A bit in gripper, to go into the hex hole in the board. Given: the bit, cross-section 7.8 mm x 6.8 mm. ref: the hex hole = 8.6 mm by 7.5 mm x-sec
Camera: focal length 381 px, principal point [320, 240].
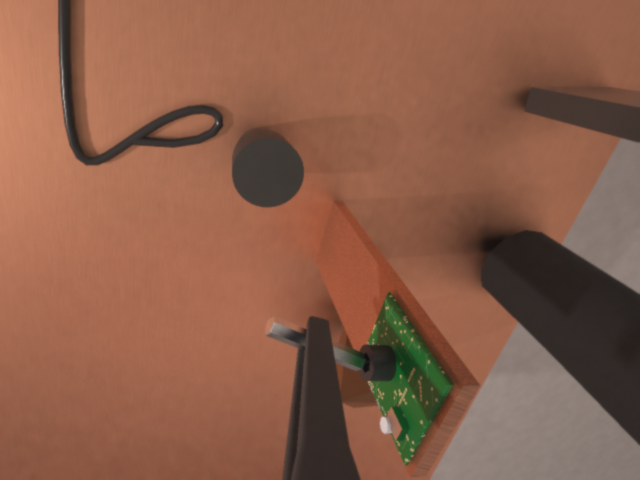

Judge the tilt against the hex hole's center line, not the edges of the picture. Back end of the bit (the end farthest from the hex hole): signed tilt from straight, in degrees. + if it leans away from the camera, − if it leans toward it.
-12°
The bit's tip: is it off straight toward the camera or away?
Away, by 12°.
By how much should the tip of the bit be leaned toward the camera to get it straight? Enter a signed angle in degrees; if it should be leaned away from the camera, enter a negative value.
12°
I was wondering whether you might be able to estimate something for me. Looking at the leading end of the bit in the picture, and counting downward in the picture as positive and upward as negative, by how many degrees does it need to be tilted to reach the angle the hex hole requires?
-17°
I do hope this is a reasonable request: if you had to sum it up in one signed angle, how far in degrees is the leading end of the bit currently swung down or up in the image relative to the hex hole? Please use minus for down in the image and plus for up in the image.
-17°
